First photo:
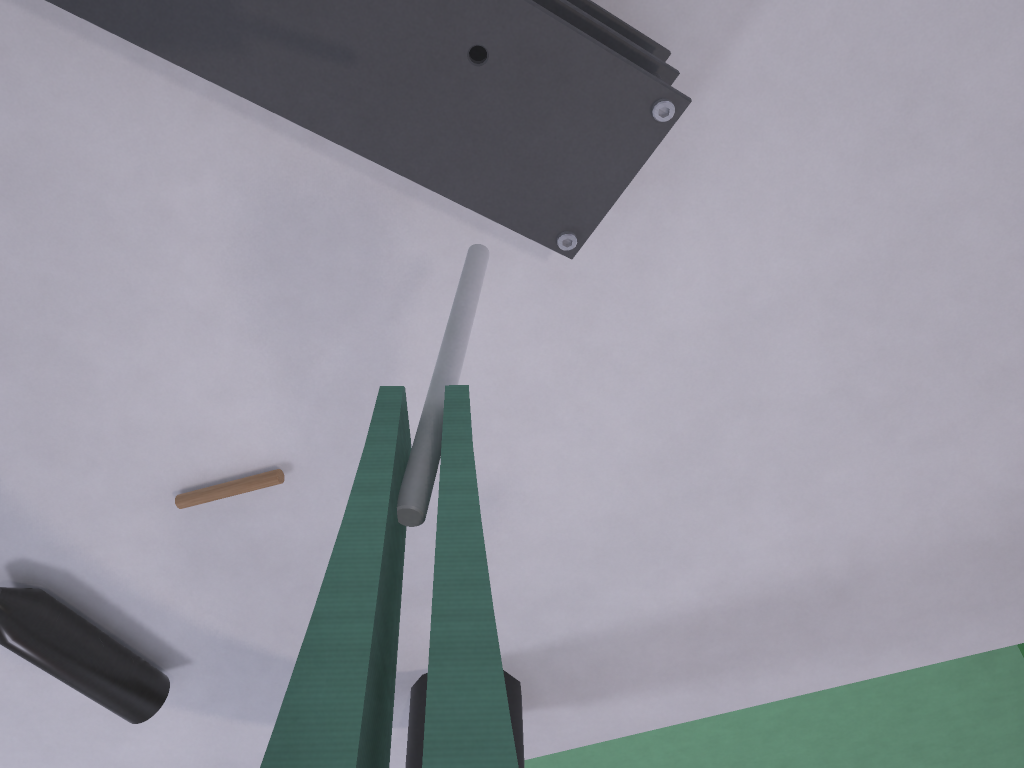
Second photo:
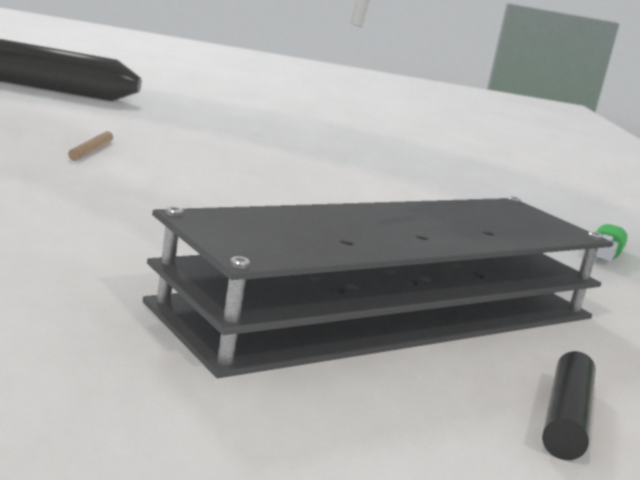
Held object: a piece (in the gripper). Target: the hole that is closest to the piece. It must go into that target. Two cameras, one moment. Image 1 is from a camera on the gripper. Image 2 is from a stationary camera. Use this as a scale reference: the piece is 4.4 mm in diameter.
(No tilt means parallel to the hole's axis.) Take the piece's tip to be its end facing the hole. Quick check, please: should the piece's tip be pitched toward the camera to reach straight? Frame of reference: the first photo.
Yes
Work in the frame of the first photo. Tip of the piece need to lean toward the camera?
Yes
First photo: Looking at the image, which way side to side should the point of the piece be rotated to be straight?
Left
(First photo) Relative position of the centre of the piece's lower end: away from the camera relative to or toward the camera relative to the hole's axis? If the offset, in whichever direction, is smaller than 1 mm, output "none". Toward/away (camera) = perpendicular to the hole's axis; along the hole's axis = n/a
Away
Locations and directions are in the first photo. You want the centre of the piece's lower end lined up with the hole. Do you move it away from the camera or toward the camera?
Toward
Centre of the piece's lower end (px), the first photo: (478, 252)
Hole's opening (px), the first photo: (478, 55)
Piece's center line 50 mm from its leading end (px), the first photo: (432, 427)
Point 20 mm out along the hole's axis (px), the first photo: (477, 88)
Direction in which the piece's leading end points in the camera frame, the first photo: [0.11, -0.64, 0.76]
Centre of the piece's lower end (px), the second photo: (355, 25)
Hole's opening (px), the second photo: (347, 242)
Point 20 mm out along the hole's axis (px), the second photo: (357, 187)
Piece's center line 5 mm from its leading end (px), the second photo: (360, 10)
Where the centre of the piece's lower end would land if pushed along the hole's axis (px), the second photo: (318, 233)
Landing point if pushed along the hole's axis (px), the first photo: (479, 97)
